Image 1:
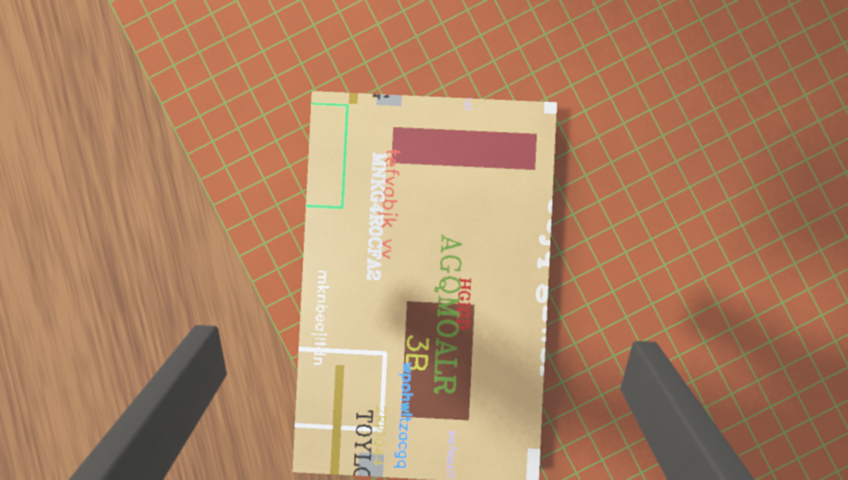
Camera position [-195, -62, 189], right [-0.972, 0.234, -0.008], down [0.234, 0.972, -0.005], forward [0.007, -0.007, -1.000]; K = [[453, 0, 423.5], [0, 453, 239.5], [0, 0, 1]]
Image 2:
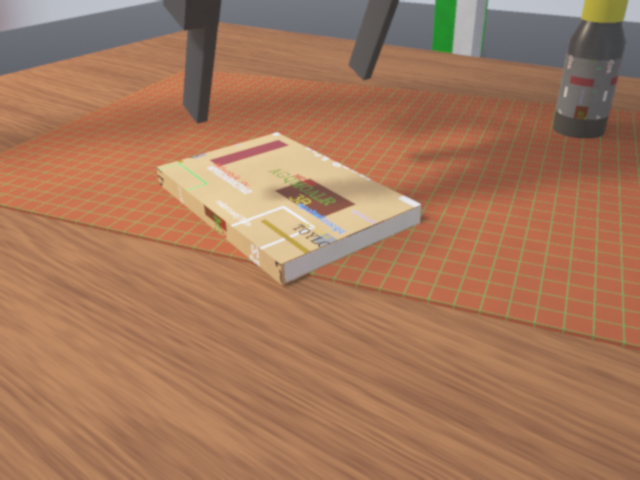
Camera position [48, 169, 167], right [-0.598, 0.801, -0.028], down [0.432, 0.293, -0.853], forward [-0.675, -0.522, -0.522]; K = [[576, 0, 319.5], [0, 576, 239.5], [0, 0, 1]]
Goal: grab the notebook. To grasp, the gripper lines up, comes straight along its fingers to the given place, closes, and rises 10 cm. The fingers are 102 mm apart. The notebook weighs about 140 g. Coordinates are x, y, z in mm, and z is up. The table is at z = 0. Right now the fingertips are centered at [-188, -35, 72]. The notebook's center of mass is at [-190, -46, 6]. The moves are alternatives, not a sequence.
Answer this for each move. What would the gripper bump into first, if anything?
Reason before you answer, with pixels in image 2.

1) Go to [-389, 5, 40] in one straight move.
Path of the gripper's tip: [284, 92] to [491, 74]
Height above the table: 72 mm to 40 mm
Nothing is in the way.
Answer: Nothing

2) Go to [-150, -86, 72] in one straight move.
Path of the gripper's tip: [284, 92] to [168, 95]
Height above the table: 72 mm to 72 mm
Nothing is in the way.
Answer: Nothing

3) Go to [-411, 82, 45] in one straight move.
Path of the gripper's tip: [284, 92] to [606, 75]
Height above the table: 72 mm to 45 mm
After 176 mm, a finger hits the bottle at [578, 64].
Answer: The bottle

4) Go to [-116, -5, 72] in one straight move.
Path of the gripper's tip: [284, 92] to [231, 145]
Height above the table: 72 mm to 72 mm
Nothing is in the way.
Answer: Nothing
